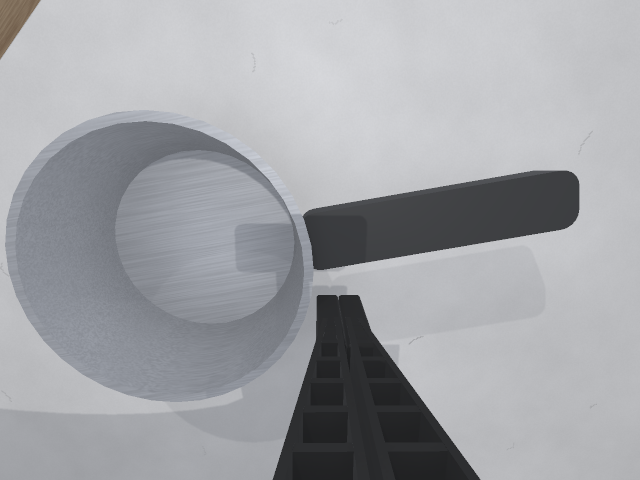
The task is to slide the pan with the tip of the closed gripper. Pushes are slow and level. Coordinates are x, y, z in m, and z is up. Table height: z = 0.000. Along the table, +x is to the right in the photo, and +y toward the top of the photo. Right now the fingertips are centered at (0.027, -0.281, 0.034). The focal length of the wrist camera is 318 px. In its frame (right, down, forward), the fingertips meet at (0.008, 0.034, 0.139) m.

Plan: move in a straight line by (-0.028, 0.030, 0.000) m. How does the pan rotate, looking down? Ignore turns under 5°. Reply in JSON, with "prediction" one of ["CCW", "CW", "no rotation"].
{"prediction": "CCW"}

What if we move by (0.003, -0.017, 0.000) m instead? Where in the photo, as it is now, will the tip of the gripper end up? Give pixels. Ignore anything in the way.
(344, 350)

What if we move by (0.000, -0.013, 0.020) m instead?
(340, 372)

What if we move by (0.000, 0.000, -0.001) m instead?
(337, 315)
